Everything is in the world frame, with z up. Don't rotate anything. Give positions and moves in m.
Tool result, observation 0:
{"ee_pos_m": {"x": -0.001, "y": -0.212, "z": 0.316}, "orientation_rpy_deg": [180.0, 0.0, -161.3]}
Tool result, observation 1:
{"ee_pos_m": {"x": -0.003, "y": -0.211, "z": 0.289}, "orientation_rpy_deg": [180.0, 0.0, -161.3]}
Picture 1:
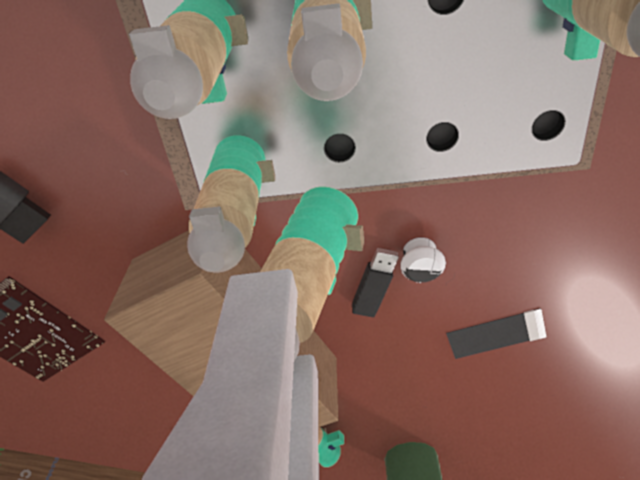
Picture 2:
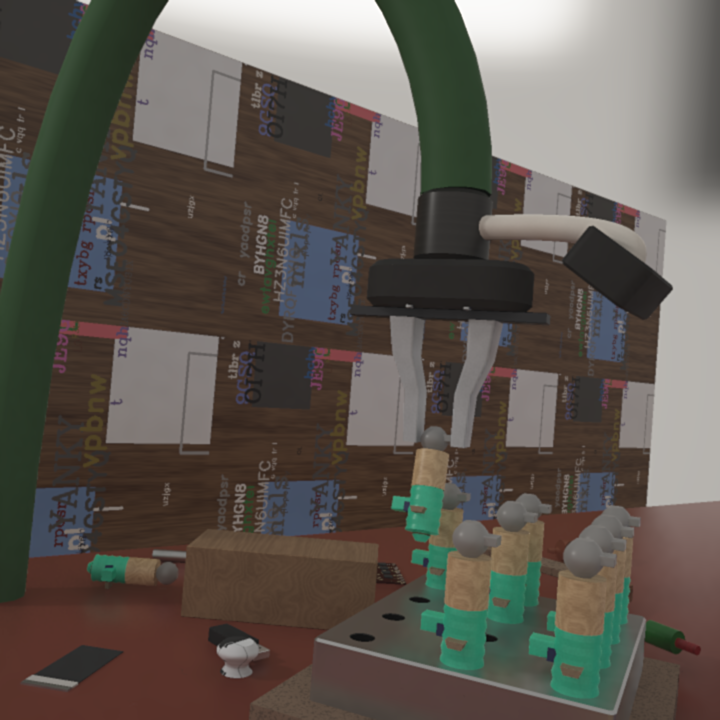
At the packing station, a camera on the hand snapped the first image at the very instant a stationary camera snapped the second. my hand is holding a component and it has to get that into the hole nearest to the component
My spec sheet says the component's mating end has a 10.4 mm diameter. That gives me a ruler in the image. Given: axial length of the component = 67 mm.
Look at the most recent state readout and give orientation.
[180.0, 0.0, -161.3]
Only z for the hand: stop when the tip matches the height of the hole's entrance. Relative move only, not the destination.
{"x": 0.000, "y": 0.000, "z": -0.032}
